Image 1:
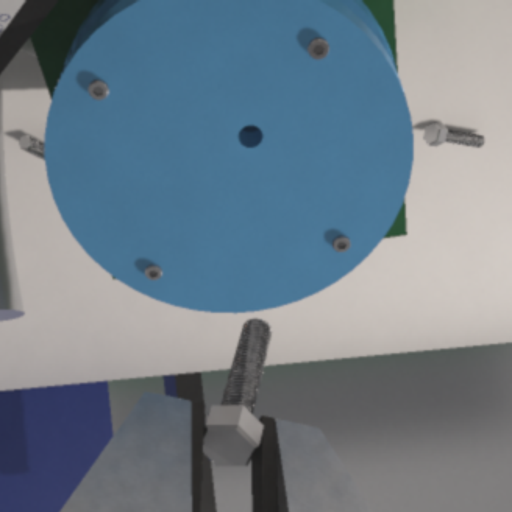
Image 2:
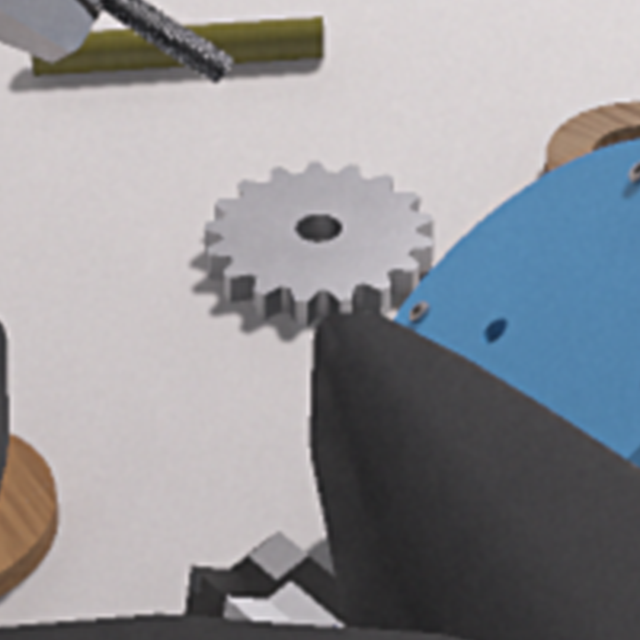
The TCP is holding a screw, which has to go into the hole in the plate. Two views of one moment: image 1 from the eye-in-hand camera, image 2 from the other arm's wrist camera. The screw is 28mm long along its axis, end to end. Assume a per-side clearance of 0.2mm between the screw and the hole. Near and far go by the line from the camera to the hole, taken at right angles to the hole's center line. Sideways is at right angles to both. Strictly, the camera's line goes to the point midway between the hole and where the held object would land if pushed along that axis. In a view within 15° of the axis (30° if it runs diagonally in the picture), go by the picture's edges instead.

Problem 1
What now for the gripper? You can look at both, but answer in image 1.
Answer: Tilt the screw's back end 10° to the right and 4° further from the camera, pivoting on its leading end. Shift the screw 0.5 mm to the left and 0.7 mm nearer to the camera. Then slide it straight in.
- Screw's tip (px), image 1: x=257, y=329
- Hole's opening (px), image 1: x=250, y=136
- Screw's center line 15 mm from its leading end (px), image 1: x=241, y=389
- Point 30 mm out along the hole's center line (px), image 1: x=251, y=211
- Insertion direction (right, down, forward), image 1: [0.03, -0.68, 0.74]
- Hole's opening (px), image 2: x=494, y=330
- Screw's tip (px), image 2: x=221, y=70
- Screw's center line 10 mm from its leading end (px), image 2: x=169, y=35
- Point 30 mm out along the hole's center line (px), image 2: x=373, y=218
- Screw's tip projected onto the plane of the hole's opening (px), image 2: x=498, y=327
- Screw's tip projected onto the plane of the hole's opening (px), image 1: x=252, y=139
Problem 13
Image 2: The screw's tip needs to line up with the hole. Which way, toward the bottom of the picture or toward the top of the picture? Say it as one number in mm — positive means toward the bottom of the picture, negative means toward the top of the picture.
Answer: 0.8
